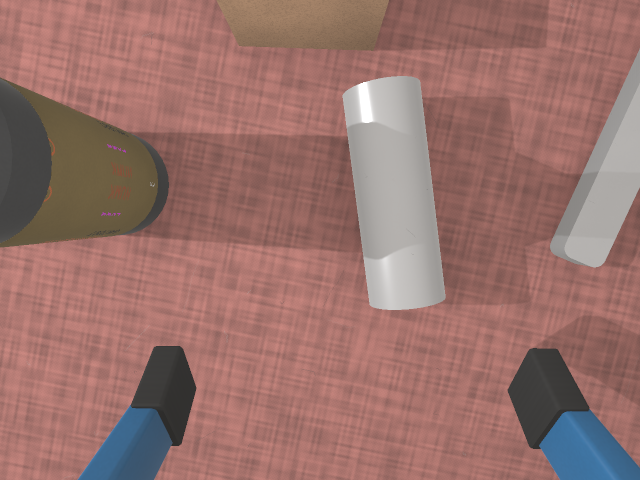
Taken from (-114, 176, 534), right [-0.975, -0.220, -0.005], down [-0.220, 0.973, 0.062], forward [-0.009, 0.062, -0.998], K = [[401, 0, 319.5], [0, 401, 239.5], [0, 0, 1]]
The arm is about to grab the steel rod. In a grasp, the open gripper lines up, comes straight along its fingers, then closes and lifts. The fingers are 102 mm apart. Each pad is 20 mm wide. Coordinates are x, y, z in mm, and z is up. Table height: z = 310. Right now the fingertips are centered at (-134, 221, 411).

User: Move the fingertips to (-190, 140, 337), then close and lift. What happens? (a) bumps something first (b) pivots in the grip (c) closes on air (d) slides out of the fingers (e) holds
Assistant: a

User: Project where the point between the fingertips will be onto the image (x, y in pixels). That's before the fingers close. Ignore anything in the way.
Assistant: (492, 175)

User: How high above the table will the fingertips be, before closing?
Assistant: 27 mm

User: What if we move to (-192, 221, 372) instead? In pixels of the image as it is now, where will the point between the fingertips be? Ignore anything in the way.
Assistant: (483, 363)
